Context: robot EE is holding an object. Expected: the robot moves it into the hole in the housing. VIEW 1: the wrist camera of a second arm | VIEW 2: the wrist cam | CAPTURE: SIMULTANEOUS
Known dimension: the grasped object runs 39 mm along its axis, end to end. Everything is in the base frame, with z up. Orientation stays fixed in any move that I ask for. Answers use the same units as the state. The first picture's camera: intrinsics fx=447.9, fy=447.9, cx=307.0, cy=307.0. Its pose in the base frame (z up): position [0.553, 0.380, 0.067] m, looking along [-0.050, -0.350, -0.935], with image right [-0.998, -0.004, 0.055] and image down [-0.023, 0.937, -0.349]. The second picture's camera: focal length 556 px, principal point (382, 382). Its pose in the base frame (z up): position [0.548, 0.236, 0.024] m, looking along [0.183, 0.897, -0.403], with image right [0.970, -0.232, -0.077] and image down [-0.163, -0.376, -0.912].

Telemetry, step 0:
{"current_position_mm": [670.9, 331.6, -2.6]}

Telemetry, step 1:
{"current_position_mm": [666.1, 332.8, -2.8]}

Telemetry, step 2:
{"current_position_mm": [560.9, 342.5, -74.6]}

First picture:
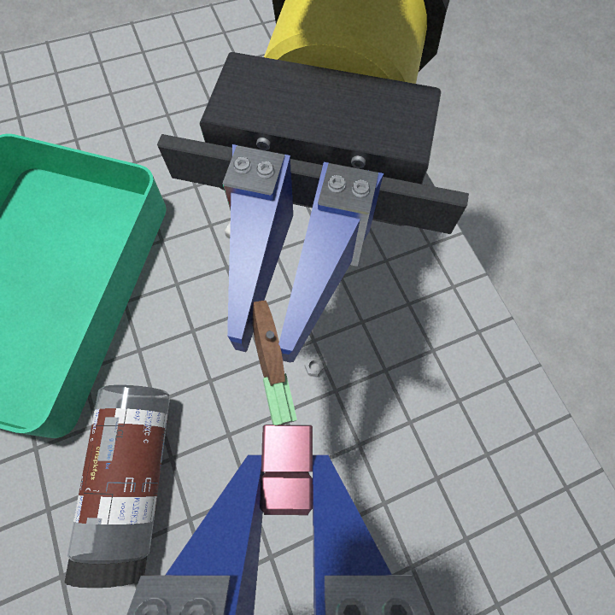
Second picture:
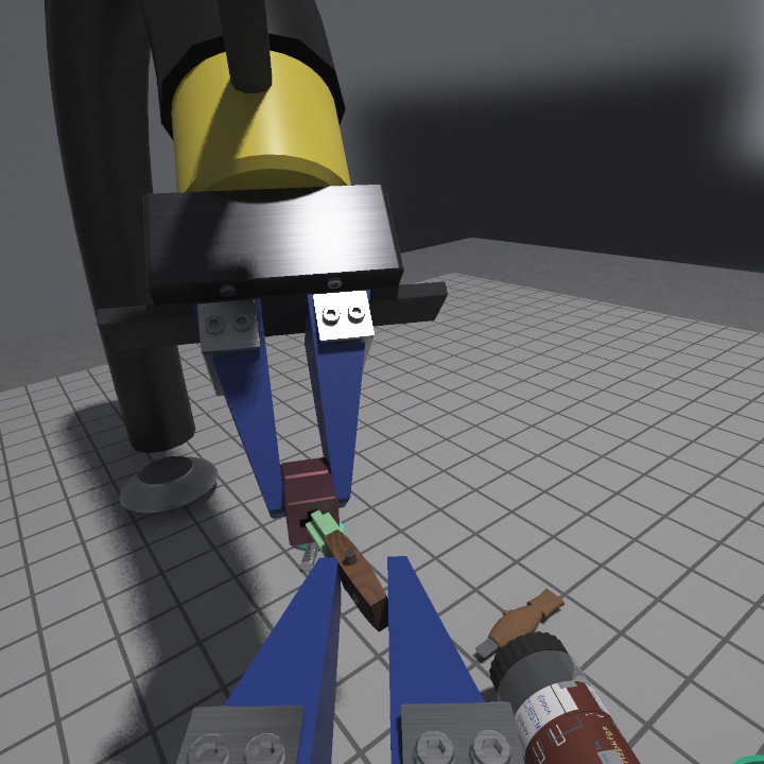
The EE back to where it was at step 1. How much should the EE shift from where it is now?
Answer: [105.2, -9.7, 71.8]
